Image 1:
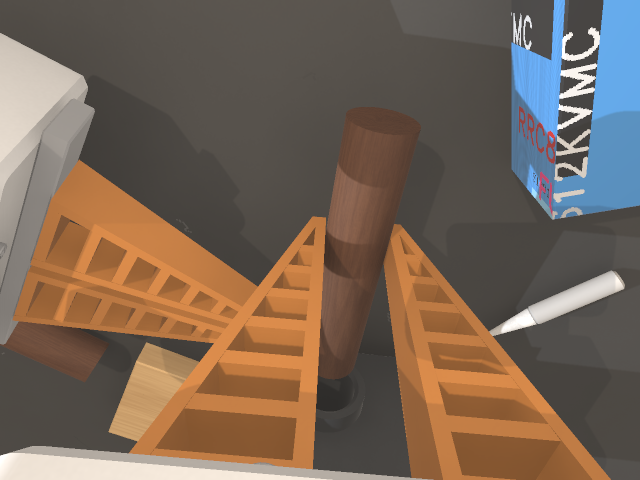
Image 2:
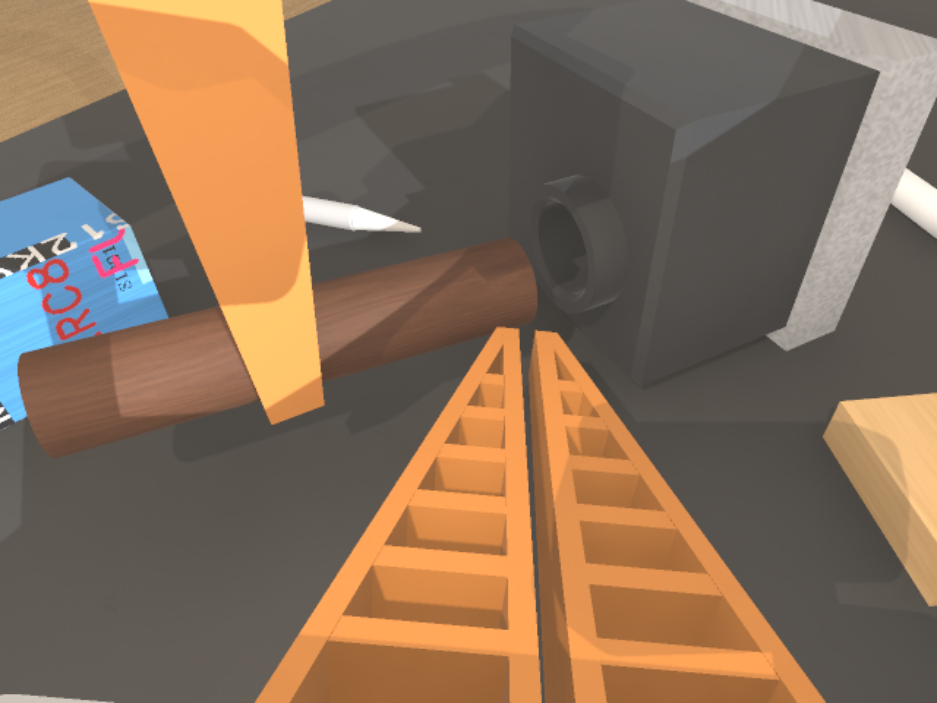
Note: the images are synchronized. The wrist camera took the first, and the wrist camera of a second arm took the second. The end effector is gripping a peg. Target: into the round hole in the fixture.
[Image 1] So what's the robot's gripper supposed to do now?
Swing the peg's back end 2 degrees left, pivoting on its tip. Move the peg 0.8 mm right and 4.6 mm towards the camera. Then guide it straight in.
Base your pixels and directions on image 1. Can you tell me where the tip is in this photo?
(330, 357)
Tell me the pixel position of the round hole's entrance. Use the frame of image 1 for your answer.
(327, 384)
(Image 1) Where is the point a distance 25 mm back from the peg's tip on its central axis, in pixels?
(339, 314)
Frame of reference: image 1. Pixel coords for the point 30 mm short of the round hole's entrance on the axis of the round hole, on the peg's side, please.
(336, 332)
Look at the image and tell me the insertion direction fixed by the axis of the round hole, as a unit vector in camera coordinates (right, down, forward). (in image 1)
[-0.09, 0.84, 0.54]
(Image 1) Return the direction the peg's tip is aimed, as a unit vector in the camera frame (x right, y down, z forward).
[-0.13, 0.81, 0.57]
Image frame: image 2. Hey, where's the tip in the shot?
(516, 281)
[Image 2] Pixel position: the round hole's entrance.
(557, 250)
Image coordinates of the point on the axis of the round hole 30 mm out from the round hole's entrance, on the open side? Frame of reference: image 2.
(440, 287)
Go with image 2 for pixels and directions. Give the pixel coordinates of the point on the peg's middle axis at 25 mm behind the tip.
(415, 307)
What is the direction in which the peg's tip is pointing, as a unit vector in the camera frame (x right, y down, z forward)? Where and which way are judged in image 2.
[0.91, -0.27, 0.31]
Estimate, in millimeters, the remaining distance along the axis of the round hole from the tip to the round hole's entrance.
11.2 mm
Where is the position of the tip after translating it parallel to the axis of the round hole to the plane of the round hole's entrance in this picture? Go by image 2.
(557, 267)
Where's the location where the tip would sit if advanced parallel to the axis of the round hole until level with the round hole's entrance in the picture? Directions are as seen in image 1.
(327, 375)
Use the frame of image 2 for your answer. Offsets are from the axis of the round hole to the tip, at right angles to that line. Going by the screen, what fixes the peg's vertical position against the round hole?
Bring it higher
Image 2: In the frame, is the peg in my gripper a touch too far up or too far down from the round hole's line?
down
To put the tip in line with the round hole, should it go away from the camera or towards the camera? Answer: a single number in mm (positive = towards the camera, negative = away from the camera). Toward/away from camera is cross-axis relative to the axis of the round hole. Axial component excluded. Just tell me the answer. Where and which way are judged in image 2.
2.6
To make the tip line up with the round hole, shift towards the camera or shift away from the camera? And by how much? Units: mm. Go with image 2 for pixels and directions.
towards, 2.6 mm
